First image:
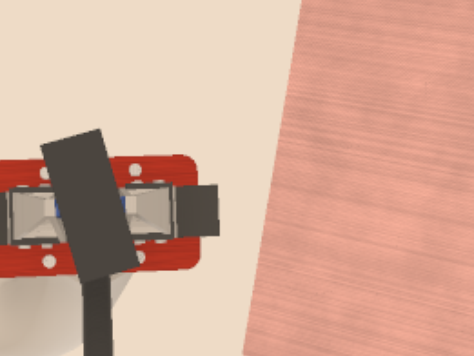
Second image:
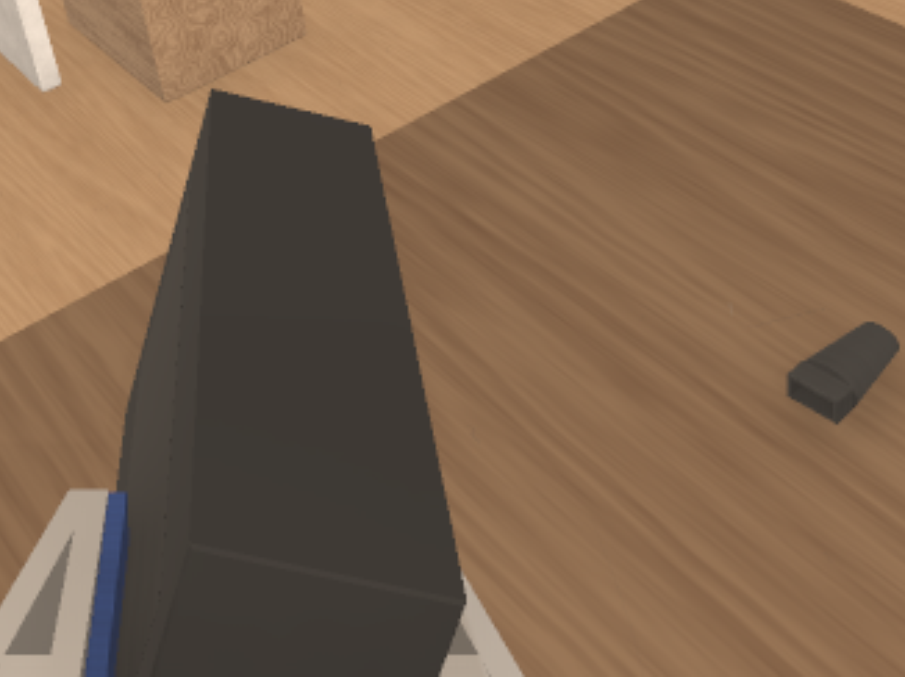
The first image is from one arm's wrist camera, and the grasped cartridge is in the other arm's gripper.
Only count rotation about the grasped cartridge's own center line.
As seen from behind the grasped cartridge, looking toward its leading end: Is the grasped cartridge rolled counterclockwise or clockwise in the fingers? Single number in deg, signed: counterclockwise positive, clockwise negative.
-14
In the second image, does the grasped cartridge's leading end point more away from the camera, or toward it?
Away
